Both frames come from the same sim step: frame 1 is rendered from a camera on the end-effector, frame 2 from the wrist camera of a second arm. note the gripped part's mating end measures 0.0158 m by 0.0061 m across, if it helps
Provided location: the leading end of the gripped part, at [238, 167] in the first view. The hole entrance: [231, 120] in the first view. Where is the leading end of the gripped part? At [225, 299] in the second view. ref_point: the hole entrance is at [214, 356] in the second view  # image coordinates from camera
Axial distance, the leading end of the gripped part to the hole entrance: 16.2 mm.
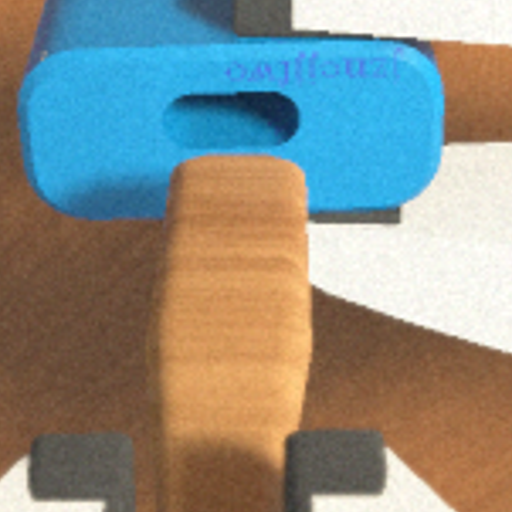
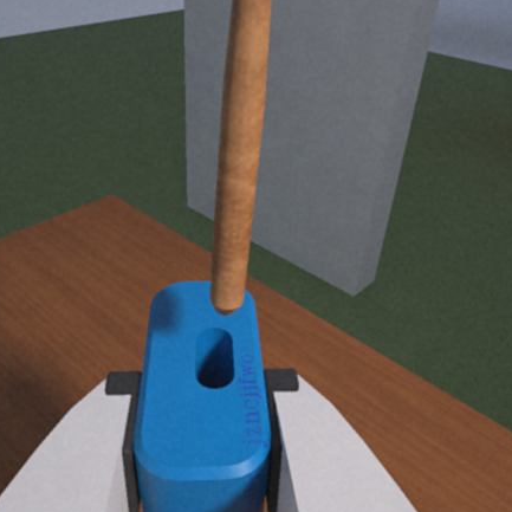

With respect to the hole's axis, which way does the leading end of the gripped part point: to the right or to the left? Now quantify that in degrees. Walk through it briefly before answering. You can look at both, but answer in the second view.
Leading end at [225, 299]
30 mm back along its center line: [237, 151]
If it were straight, that would be at [227, 153]
The difference has a component of 10.2 px to the right
At about 6.28 px/mm, that's 10.2 / 6.28 = 1.6 mm
Its rear end leans asin(1.6 / 30) = 3° that way, so its leading end points to the left
So: Left, 3 degrees
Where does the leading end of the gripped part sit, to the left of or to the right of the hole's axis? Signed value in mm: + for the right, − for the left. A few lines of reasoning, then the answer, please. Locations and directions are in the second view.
Leading end at [225, 299], hole at [214, 356]
Gap along the axis ≈ 16.2 mm
Pushed straight in, it lands at [224, 359]
Its miss has a component of 9.5 px to the right
Scale that way ≈ 4.8 px/mm
Offset = 9.5 / 4.8 = 2.0 mm
So: 2.0
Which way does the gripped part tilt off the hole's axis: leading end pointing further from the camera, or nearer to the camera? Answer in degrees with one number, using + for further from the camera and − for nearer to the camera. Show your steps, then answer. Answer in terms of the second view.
Leading end at [225, 299]
30 mm back along its center line: [237, 151]
If it were straight, that would be at [227, 153]
The difference has a component of 1.8 px further from the camera
At about 2.6 px/mm, that's 1.8 / 2.6 = 0.7 mm
Its rear end leans asin(0.7 / 30) = 1° that way, so its leading end points nearer to the camera
So: -1
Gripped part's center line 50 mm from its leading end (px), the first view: [225, 412]
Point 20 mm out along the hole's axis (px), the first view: [230, 198]
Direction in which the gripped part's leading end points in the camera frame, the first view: [-0.01, -0.43, 0.90]
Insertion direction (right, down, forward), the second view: [-0.02, 0.82, 0.57]
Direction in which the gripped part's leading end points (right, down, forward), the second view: [-0.08, 0.83, 0.55]
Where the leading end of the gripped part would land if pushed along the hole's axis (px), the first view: [238, 106]
